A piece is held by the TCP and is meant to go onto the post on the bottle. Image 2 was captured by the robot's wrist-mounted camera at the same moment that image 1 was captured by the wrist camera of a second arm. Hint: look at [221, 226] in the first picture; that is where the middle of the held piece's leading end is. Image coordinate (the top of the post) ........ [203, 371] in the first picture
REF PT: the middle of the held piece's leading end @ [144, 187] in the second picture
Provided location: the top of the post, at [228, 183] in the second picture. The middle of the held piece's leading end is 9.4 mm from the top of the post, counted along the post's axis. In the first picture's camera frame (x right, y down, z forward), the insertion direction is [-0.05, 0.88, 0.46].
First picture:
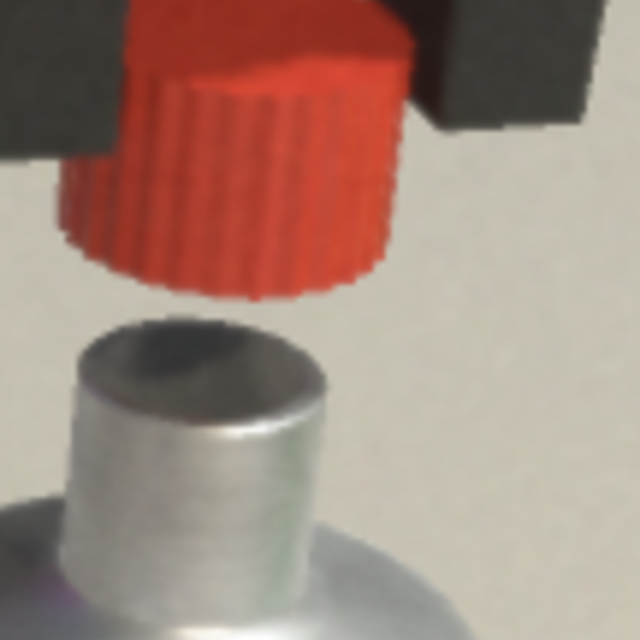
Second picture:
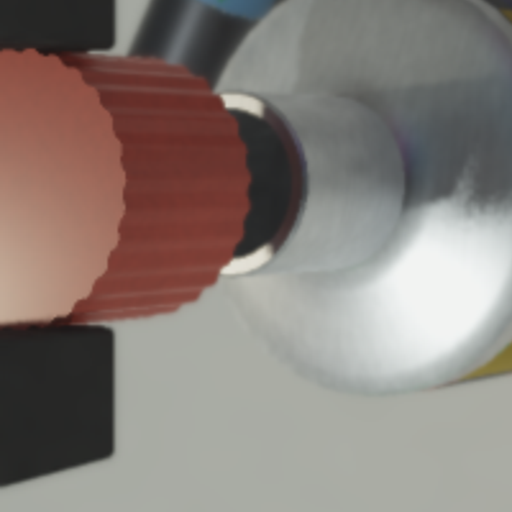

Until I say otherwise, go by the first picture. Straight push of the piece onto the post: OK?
Yes. It's lined up and straight, so push it straight on.
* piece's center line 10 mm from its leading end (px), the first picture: [238, 68]
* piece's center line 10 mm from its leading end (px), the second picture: [42, 188]
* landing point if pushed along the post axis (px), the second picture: [228, 186]
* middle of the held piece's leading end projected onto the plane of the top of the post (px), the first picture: [206, 371]
